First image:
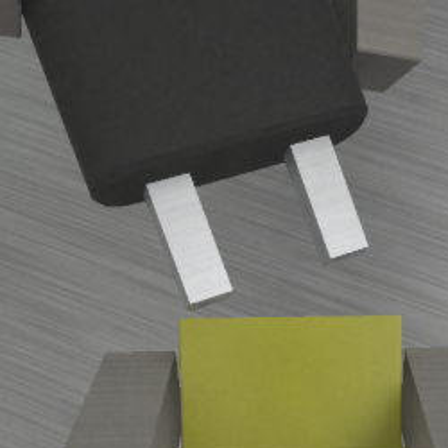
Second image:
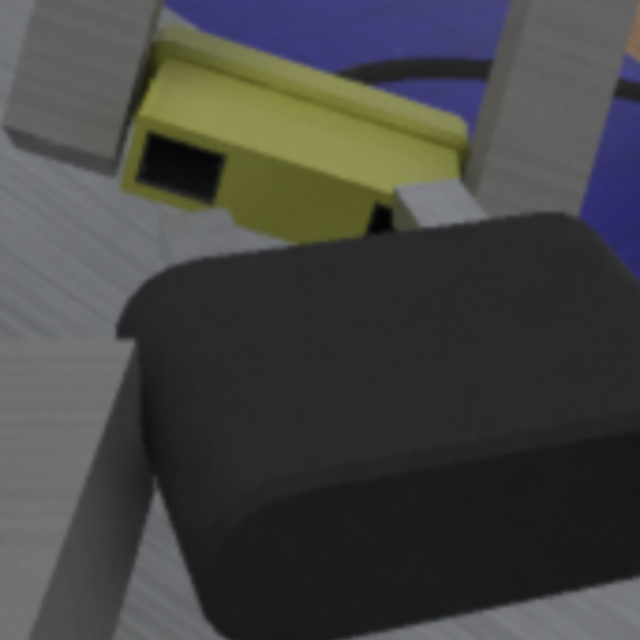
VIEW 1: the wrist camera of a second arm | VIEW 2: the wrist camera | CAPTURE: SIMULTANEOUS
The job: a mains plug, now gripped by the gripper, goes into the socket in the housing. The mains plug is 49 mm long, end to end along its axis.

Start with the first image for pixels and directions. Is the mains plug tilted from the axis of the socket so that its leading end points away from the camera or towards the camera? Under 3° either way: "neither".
neither
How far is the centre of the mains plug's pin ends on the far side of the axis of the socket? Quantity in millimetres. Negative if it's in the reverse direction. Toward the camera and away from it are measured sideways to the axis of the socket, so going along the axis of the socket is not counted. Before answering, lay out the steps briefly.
The first image: leading end at [280, 280], socket at [289, 318]
The second image: leading end at [310, 213], socket at [294, 204]
Let g be the gap along the axis, d the offset away from the first image's camera, and s the offset to the right in the first image
s ≈ -1.3 mm
In the first image it looks 5.5 mm out along the axis: 1.0 g - 0.06 d = 5.5
In the second image it looks 0.7 mm out along the axis: 0.35 g + 0.93 d - 0.14 s = 0.7
Solving: g = 5.4 mm, d = -1.5 mm
Answer: -1.5
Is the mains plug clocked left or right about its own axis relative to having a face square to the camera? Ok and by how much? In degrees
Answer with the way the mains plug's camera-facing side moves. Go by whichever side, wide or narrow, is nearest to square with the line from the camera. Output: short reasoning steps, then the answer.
Across its leading end, its midline runs from [189, 310] to [364, 253]
Square to the camera, that would run from [189, 314] to [371, 245]
So it's rolled about 20° right
Answer: Right, 20°
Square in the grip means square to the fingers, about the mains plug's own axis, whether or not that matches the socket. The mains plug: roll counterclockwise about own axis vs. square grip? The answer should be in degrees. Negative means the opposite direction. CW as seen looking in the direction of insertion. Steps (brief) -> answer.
Across its leading end, its midline runs from [189, 310] to [364, 253]
Square in the fingers, that would run from [190, 309] to [362, 254]
So it's rolled about 3° clockwise
Answer: -3
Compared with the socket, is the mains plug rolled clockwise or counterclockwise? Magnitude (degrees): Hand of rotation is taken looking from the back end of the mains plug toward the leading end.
Counterclockwise, 18°
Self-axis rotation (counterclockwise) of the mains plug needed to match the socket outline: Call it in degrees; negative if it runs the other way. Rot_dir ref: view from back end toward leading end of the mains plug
-18
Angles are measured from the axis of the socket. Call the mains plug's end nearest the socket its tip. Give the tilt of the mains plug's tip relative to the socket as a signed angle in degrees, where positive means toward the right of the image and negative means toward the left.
+19°
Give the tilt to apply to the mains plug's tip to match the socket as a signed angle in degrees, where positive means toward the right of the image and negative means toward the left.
-19°
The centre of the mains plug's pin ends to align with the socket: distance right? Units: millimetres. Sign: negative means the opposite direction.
1.3
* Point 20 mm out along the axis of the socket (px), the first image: [287, 180]
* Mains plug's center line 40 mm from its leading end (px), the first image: [182, 14]
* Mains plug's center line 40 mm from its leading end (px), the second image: [459, 463]
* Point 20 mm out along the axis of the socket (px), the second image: [282, 288]
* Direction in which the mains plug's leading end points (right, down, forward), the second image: [-0.34, -0.60, 0.72]
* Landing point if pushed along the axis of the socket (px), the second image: [312, 193]
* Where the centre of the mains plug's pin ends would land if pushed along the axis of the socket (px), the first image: [280, 318]
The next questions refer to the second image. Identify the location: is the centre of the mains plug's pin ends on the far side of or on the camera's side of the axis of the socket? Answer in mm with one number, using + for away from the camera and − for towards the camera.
-1.3
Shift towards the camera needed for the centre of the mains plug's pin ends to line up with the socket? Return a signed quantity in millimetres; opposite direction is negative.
-1.3
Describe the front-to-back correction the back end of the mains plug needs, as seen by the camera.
Leaning toward the camera
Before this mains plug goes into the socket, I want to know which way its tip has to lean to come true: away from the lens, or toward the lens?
Away from the lens
